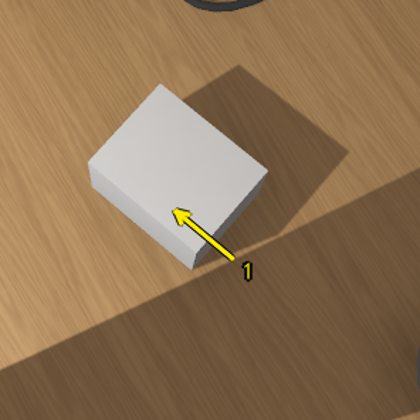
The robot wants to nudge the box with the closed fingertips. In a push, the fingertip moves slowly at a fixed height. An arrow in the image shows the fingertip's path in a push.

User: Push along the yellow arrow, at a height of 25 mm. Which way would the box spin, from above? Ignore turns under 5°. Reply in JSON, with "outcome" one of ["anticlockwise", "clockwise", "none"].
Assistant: {"outcome": "clockwise"}
